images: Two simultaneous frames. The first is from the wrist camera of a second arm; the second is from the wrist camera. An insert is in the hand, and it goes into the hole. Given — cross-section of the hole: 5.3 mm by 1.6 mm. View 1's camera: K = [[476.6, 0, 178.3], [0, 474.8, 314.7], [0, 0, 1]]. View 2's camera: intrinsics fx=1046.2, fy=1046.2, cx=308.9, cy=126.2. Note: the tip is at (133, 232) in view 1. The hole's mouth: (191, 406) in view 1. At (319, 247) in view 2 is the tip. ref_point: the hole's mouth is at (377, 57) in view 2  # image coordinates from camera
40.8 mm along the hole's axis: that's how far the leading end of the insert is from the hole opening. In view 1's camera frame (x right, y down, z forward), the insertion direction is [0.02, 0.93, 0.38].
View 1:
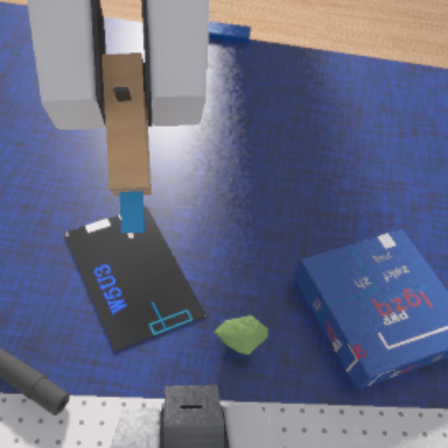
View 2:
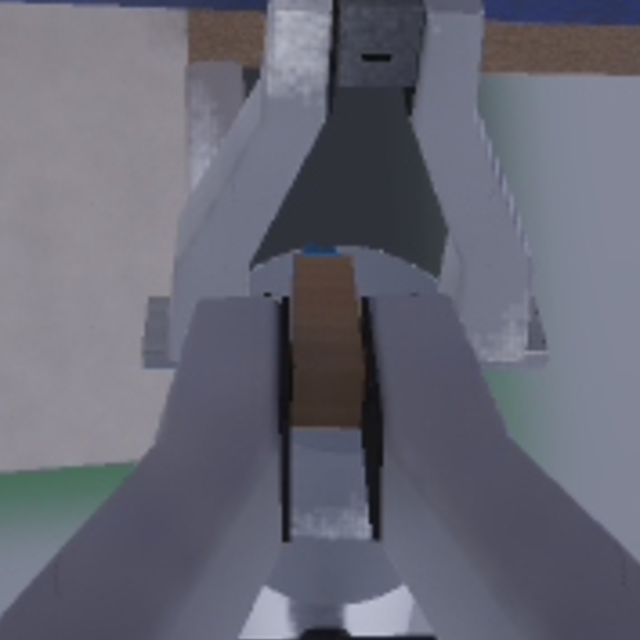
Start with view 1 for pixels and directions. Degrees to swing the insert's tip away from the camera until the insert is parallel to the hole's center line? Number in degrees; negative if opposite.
20
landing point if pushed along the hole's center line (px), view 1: (143, 409)
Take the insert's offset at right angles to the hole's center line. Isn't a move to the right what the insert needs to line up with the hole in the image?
Yes
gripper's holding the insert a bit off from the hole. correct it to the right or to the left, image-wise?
to the right
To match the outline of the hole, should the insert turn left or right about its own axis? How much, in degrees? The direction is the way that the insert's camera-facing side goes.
Unclear from this view: somewhere between 22 degrees left and 10 degrees right. A closer look or another angle would help.
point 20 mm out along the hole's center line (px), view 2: (387, 140)
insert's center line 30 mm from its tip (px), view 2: (326, 383)
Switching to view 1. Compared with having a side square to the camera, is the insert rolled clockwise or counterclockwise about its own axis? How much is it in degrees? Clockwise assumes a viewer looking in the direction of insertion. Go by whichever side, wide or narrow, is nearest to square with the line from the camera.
Can't tell exactly from this view: somewhere between 14 degrees clockwise and 18 degrees counterclockwise. A closer look or another angle would help.
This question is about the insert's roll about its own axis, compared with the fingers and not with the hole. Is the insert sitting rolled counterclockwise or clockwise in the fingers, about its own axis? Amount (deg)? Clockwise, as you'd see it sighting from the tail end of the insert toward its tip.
Hard to tell from this view: somewhere between 23 degrees clockwise and 10 degrees counterclockwise. I'd look again from closer, or from another side.
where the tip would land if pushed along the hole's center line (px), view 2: (310, 59)
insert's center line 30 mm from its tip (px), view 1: (125, 77)
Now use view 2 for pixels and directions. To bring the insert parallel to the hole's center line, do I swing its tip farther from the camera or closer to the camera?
closer
